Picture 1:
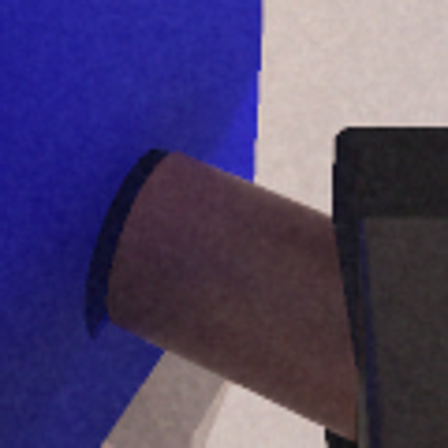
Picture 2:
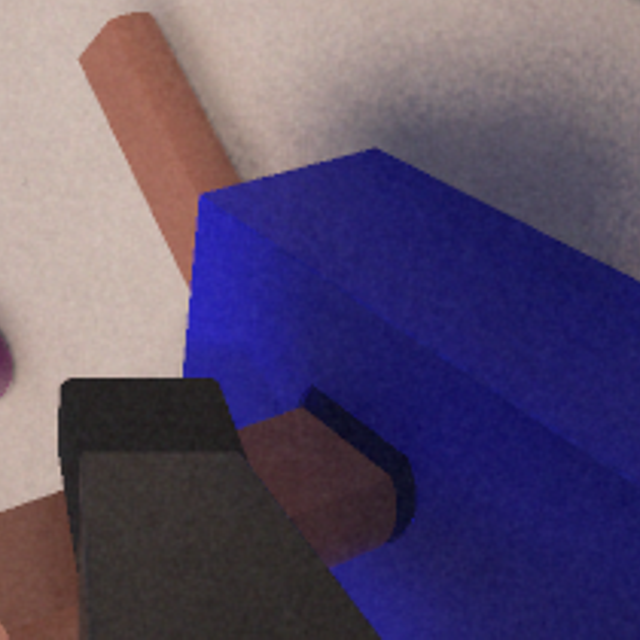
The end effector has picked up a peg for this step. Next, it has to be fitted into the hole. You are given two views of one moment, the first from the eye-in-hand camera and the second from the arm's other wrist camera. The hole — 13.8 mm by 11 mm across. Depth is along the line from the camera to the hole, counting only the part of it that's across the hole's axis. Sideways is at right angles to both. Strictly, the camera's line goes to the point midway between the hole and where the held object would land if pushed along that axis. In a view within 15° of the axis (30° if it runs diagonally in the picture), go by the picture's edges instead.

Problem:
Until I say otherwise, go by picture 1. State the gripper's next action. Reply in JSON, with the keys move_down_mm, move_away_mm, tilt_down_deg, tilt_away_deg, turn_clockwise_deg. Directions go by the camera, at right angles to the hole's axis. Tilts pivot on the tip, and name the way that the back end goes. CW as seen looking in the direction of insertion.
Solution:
{"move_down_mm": 0.8, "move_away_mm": 0.8, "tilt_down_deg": -2, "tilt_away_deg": -2, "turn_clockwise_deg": 0}
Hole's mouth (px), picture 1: [132, 243]
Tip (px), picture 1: [150, 238]
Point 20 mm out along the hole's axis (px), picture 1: [379, 346]
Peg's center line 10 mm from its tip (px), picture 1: [270, 292]
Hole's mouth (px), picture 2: [352, 459]
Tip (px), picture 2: [339, 474]
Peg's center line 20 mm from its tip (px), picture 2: [172, 540]
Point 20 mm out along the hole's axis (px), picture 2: [185, 531]
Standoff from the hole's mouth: 0.15 cm
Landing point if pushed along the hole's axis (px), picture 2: [350, 469]
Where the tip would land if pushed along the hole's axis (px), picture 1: [133, 231]
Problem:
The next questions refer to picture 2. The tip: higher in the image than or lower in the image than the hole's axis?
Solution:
Lower
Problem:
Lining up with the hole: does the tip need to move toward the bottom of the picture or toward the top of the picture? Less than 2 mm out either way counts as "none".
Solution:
none
